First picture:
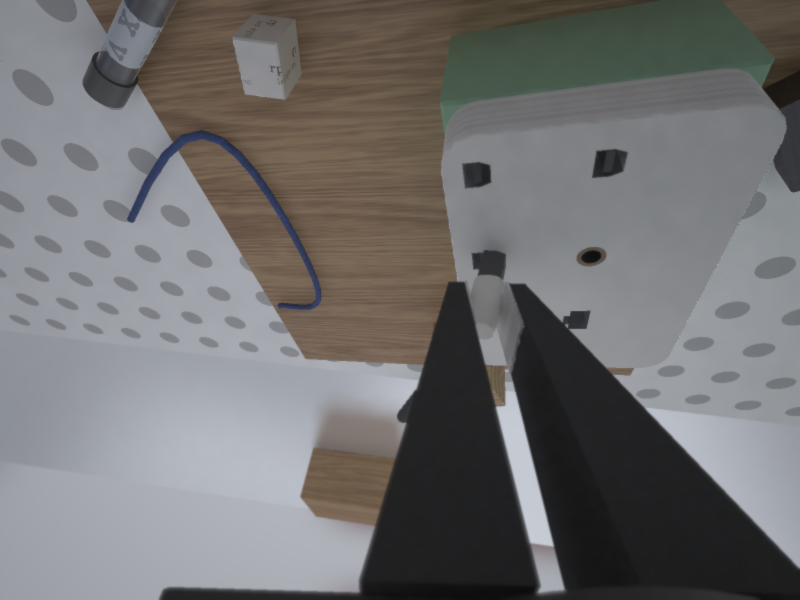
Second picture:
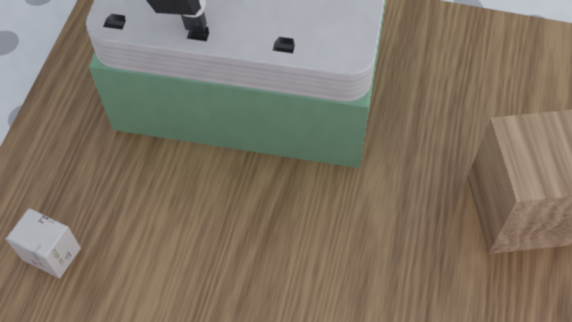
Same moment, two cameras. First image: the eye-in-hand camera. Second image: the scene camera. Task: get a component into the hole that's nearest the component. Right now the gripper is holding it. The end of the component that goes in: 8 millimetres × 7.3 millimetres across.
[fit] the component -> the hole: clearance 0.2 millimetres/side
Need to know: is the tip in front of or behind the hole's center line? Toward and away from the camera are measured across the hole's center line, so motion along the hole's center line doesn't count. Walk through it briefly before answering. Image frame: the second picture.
The second picture: tip at [196, 23], hole at [198, 32]
The first picture: tip at [495, 258], hole at [483, 261]
Let g be the gap along the axis, d the offset away from the second picture's camera, and s the offset to the right in the second picture
s ≈ -0.2 mm
In the second picture it looks 3.7 mm out along the axis: 0.66 g + 0.75 d = 3.7
In the first picture it looks -0.9 mm out along the axis: 0.72 g - 0.3 d + 0.63 s = -0.9
Solving: g = 0.7 mm, d = 4.3 mm
Answer: behind

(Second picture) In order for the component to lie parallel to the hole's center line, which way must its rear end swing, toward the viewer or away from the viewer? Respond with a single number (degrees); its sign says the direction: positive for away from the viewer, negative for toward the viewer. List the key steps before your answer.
Tip at [196, 23]
10 mm back along its center line: [193, 9]
If it were straight, that would be at [194, 6]
The difference has a component of 2.6 px toward the viewer
At about 1.89 px/mm, that's 2.6 / 1.89 = 1.4 mm
Its rear end leans asin(1.4 / 10) = 8° that way, so its tip points away from the viewer
Answer: 8
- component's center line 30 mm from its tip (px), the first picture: [479, 329]
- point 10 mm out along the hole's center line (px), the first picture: [483, 282]
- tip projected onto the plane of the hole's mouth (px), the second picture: [197, 24]
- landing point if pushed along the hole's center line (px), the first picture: [495, 257]
